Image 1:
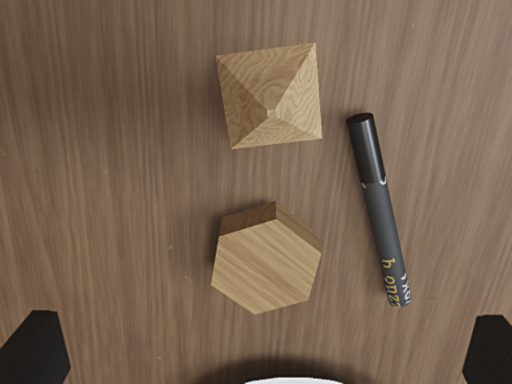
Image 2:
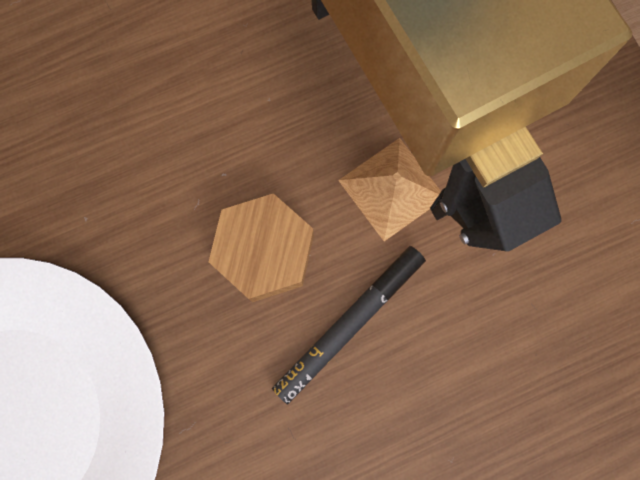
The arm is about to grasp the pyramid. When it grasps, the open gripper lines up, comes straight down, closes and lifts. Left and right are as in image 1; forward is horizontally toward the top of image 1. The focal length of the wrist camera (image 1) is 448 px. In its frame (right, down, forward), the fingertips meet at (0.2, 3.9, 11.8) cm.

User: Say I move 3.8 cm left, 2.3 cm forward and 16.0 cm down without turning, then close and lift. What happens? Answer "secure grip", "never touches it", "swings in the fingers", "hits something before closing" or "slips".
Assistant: hits something before closing
